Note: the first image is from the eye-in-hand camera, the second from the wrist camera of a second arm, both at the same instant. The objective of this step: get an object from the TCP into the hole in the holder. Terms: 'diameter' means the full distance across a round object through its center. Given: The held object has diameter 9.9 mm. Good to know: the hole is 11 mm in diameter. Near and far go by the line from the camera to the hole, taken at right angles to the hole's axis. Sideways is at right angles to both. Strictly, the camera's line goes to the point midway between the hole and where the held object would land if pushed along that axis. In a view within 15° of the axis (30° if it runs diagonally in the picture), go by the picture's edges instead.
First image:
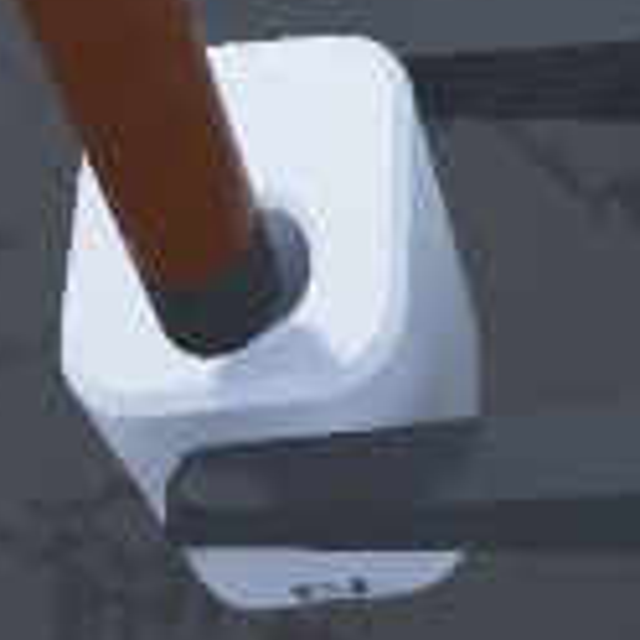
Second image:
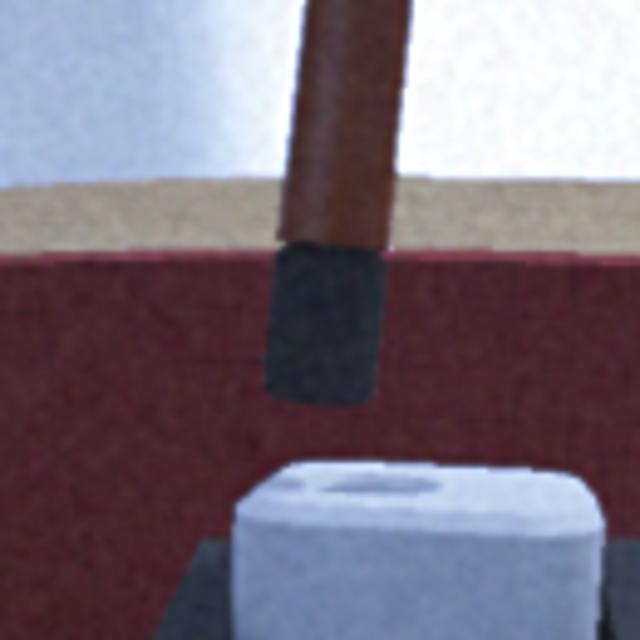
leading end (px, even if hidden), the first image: (221, 298)
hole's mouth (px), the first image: (245, 267)
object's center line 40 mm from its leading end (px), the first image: (122, 42)
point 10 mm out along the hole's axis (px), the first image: (223, 221)
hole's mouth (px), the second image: (369, 483)
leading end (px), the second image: (317, 400)
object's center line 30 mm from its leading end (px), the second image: (352, 59)
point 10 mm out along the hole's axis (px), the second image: (373, 369)
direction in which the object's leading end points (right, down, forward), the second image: [-0.10, 0.97, 0.21]
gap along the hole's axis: 7.0 mm
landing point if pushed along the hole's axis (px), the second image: (315, 480)
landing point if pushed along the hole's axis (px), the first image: (237, 329)
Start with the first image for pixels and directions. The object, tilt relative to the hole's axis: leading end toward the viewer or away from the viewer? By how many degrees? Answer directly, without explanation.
toward, 3.4°
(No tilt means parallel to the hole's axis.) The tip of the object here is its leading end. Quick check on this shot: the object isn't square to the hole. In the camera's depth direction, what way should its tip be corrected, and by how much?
Away from the camera, 3.4°
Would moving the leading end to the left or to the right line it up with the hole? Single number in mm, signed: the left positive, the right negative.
-2.6
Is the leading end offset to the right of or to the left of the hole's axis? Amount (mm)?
left, 2.6 mm
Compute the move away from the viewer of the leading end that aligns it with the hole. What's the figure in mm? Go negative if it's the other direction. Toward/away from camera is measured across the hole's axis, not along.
+4.1
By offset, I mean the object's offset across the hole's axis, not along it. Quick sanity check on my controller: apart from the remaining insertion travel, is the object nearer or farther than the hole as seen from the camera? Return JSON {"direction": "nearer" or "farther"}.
{"direction": "nearer"}
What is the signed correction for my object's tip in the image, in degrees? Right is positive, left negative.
2.2°
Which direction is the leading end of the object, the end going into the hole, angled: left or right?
left
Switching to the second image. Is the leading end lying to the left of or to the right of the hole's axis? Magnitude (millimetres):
left, 4.7 mm
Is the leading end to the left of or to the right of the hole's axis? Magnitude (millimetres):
left, 4.7 mm
